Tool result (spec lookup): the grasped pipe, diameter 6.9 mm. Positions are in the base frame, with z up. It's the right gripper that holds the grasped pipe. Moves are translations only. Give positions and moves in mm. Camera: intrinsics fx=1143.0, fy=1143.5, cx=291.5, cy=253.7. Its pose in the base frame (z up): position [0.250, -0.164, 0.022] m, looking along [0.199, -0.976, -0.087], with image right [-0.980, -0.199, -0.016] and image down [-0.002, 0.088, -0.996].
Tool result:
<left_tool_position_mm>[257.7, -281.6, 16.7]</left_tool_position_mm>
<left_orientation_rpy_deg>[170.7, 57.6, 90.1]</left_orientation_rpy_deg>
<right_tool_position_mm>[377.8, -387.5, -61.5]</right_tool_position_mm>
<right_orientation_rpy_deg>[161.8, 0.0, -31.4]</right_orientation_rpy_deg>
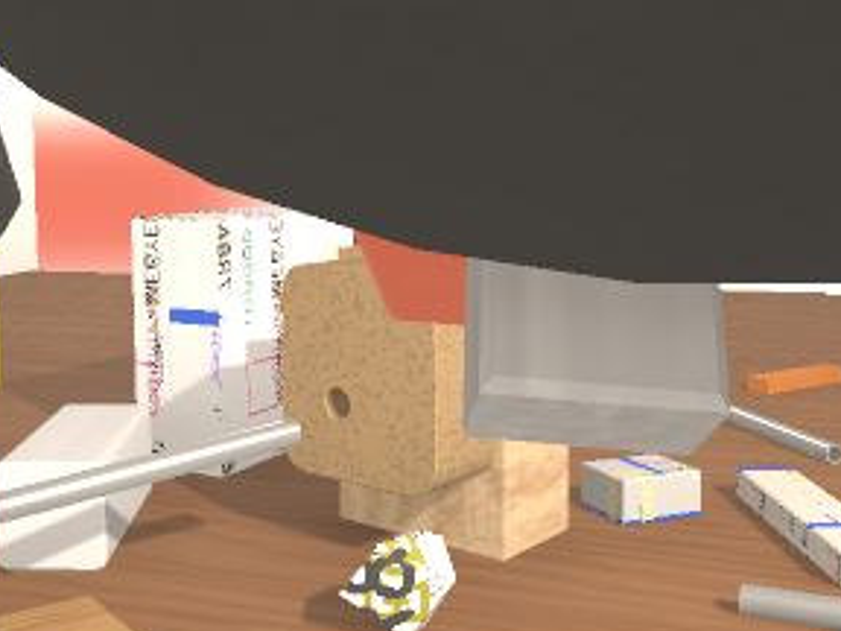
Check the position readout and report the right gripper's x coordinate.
377.8 mm
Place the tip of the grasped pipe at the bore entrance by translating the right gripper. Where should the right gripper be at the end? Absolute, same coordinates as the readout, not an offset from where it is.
[369.0, -401.8, -57.3]
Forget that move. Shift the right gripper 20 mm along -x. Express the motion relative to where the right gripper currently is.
[-20.0, 0.0, 0.0]
